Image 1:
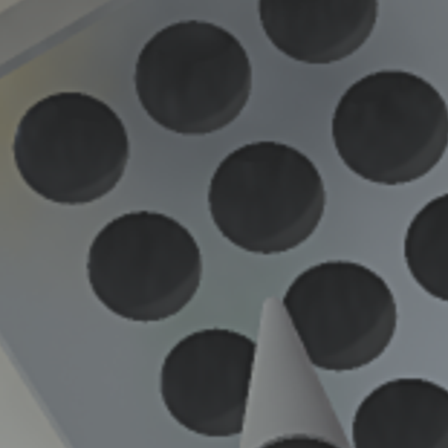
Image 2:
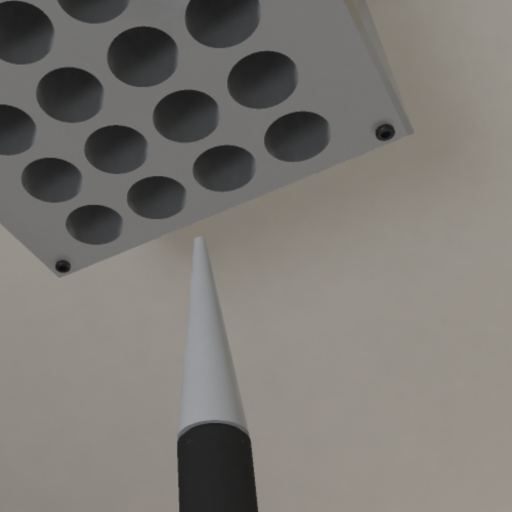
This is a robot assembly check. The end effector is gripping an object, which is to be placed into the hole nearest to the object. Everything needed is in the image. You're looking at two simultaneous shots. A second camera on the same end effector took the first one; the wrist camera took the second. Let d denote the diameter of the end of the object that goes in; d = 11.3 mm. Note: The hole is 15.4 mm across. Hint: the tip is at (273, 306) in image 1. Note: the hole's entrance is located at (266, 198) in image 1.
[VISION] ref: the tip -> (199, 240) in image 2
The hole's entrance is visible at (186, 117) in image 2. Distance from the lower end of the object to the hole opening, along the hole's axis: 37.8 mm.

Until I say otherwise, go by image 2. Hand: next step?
It's lined up and straight, so guide it straight in.
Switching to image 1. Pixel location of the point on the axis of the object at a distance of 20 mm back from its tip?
(284, 385)
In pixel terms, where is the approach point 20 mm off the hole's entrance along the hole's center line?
(274, 250)
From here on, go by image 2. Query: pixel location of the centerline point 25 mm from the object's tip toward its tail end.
(207, 348)
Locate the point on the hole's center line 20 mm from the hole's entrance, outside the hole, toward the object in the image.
(190, 177)
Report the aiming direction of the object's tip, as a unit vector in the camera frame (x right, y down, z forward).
[0.02, -0.74, 0.67]
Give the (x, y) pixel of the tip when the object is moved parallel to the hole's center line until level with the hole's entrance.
(190, 116)
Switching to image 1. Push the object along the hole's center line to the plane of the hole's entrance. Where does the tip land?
(259, 198)
